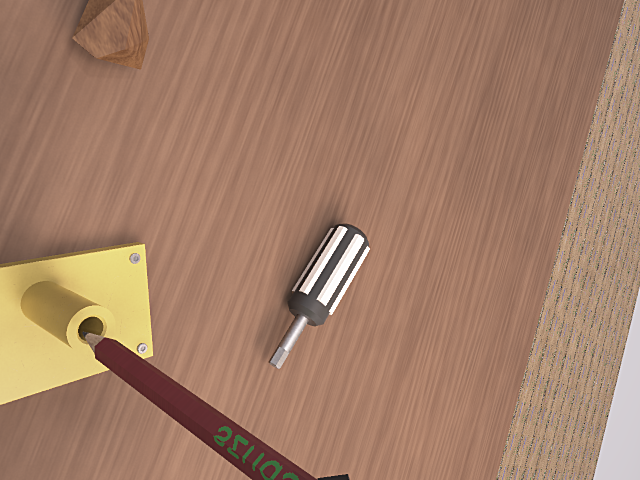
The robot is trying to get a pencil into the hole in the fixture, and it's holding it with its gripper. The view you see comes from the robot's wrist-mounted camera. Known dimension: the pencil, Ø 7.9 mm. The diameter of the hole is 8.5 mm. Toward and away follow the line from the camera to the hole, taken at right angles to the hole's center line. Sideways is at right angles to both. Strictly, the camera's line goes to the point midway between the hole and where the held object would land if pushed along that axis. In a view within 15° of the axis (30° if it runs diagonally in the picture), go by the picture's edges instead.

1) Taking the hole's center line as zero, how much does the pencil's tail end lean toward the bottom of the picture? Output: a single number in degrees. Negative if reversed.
3
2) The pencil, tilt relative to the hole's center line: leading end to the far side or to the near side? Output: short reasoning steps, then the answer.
If it were straight, the pencil would be seen about 28° from end-on
It's seen about 34° from end-on
Its tail end leans 34 - 28 = 6° to the far side, so its leading end points to the near side
Answer: Near side
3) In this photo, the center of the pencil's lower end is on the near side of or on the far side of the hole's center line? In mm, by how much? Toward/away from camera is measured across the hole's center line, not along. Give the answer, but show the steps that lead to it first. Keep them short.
Leading end at (83, 332), hole at (91, 329)
Gap along the axis ≈ 3.6 mm
Pushed straight in, it lands at (79, 330)
Its miss has a component of 10.2 px to the near side
Scale that way ≈ 2.78 px/mm
Offset = 10.2 / 2.78 = 3.7 mm
Answer: Near side, 3.7 mm
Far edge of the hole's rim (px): (101, 335)
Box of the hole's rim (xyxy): [79, 317, 104, 342]
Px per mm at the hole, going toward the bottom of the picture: 3.2
